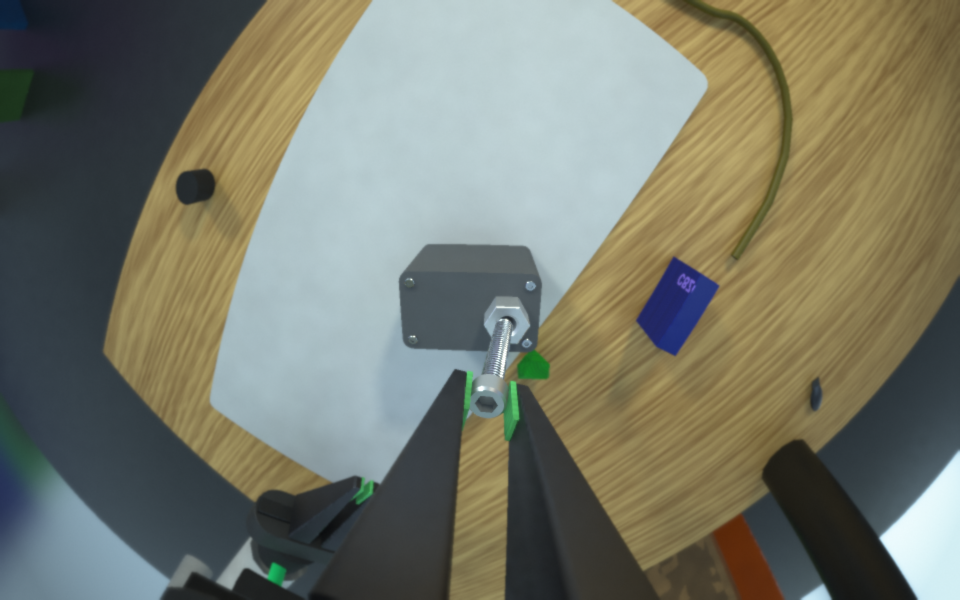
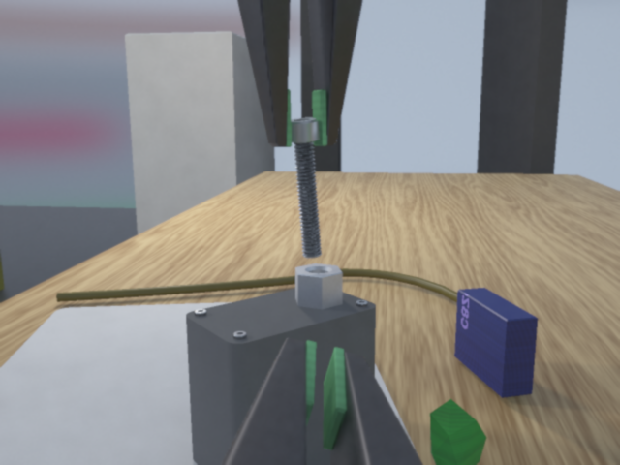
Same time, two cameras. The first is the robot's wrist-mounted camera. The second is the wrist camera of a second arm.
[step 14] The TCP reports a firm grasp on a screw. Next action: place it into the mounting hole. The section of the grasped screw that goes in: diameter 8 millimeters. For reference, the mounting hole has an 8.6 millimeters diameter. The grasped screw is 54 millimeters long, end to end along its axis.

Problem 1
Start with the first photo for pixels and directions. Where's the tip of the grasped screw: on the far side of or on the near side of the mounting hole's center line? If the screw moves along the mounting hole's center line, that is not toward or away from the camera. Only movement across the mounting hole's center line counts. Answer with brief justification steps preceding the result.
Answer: The first photo: tip at (503, 326), mounting hole at (507, 325)
The second photo: tip at (312, 255), mounting hole at (318, 269)
Let g be the gap along the axis, d the offset away from the first photo's camera, and s the offset to the right in the first photo
s ≈ -1.4 mm
In the first photo it looks 0.3 mm out along the axis: 0.41 g + 0.91 d + 0.01 s = 0.3
In the second photo it looks 5.8 mm out along the axis: 0.96 g - 0.2 d + 0.18 s = 5.8
Solving: g = 5.8 mm, d = -2.3 mm
=> near side
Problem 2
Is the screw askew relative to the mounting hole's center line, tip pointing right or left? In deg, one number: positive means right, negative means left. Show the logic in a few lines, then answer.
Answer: Tip at (503, 326)
50 mm back along its center line: (488, 396)
If it were straight, that would be at (506, 393)
The difference has a component of 18.1 px left
At about 3.2 px/mm, that's 18.1 / 3.2 = 5.7 mm
Its tail end leans asin(5.7 / 50) = 7° that way, so its tip points right
=> 7
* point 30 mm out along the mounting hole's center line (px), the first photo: (508, 359)
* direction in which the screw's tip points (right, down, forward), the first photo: [0.15, -0.39, 0.91]
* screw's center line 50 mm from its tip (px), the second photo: (302, 131)
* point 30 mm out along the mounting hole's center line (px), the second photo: (318, 196)
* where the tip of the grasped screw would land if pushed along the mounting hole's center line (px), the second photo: (312, 269)
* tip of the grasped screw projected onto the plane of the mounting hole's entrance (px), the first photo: (503, 321)
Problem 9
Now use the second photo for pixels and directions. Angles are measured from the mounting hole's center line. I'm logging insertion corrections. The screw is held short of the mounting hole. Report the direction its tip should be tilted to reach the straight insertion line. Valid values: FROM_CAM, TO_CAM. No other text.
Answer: TO_CAM
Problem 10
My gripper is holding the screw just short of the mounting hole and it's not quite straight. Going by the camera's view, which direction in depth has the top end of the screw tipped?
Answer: Toward the camera
